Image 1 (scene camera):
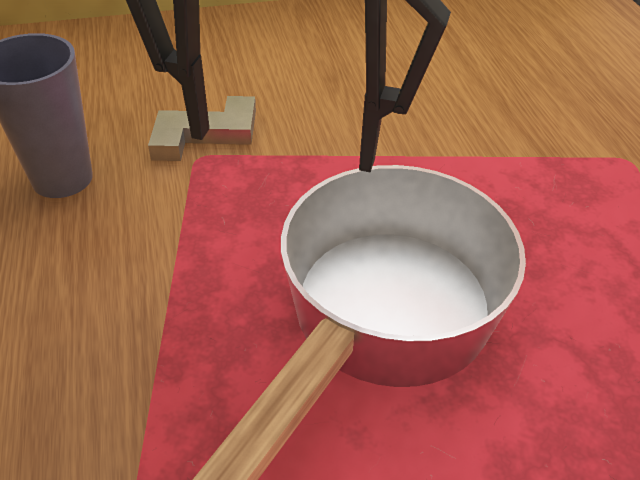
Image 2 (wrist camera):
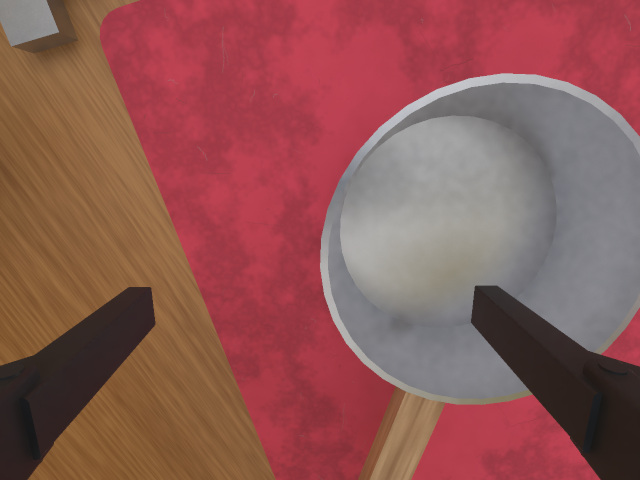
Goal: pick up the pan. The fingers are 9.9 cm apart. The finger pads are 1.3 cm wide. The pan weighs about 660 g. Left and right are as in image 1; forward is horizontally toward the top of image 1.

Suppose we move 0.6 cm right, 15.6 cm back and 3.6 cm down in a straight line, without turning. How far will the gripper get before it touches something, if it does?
All the way
